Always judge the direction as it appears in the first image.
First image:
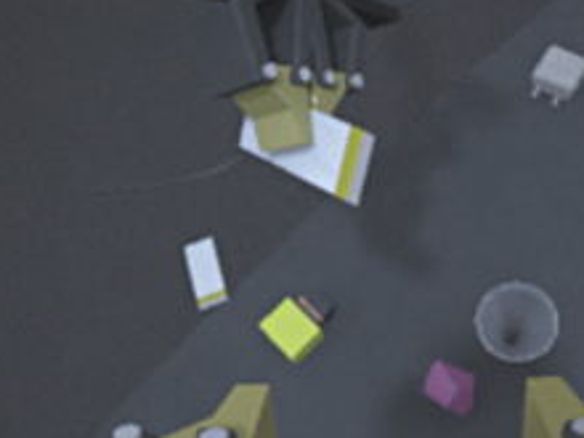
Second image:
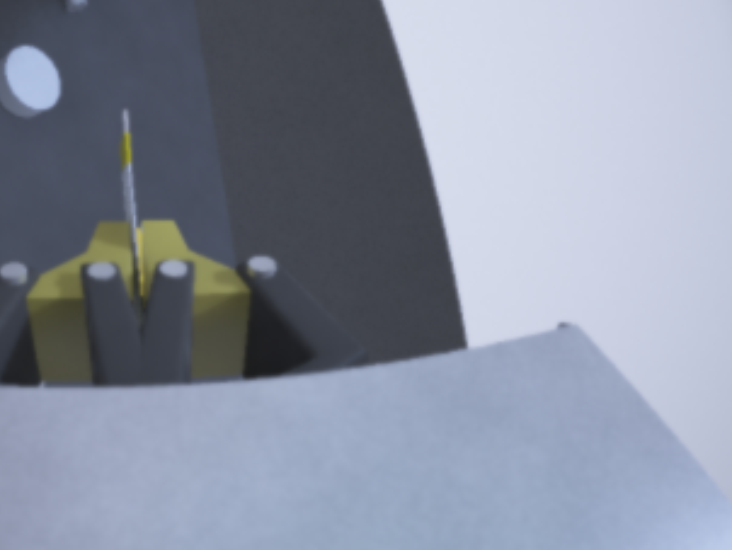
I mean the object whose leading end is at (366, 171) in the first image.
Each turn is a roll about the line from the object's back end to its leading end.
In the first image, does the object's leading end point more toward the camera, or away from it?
toward
